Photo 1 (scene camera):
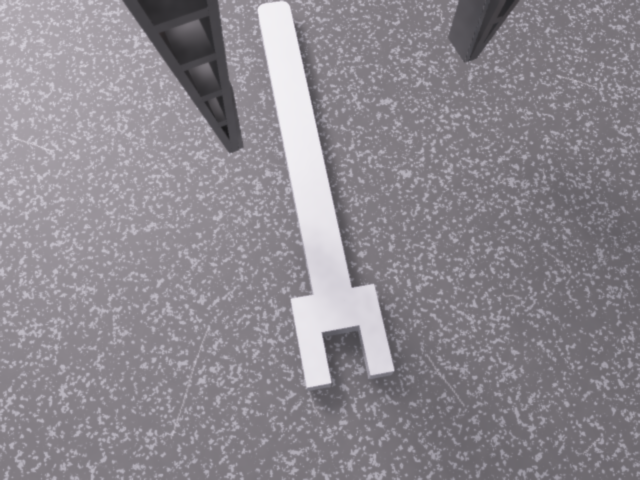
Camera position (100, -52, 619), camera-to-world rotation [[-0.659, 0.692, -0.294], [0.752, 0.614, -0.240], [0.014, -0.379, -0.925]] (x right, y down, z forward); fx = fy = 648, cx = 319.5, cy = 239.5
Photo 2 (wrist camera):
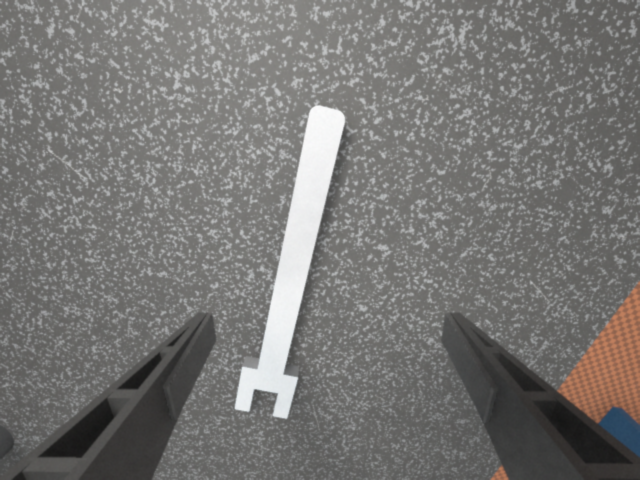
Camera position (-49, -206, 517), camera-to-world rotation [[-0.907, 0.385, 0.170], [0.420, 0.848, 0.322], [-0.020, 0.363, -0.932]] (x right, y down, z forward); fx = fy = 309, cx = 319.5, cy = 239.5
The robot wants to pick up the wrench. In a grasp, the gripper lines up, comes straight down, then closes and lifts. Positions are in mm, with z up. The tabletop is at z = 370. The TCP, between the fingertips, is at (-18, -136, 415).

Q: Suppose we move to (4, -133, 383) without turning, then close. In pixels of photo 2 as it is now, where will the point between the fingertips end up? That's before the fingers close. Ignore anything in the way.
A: (289, 307)

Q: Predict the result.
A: The fingers miss it, and close on air.

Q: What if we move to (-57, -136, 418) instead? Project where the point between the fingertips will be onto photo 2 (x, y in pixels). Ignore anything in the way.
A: (424, 295)

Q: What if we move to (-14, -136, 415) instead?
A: (319, 329)

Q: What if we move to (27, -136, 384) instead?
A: (247, 319)

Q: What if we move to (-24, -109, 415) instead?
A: (366, 369)

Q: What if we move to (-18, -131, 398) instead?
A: (332, 312)

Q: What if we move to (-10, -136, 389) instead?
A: (312, 299)

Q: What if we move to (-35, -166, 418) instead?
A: (334, 250)
